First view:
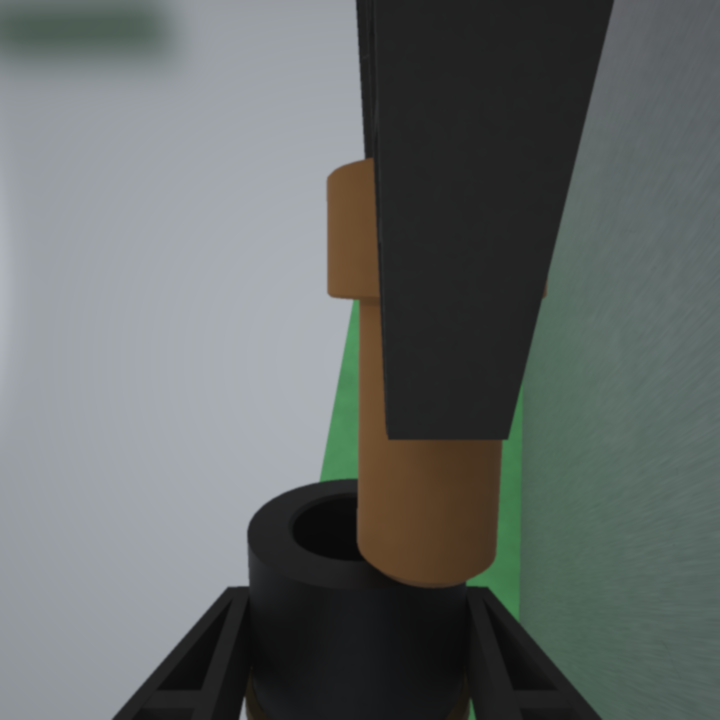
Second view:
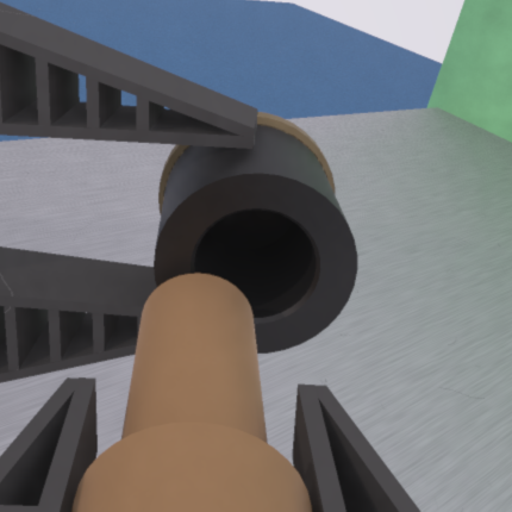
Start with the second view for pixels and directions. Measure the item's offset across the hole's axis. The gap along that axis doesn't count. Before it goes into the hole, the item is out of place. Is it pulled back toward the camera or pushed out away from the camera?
Pushed out
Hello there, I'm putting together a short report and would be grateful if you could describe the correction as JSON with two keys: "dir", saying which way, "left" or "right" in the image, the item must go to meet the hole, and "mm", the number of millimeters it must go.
{"dir": "right", "mm": 11}
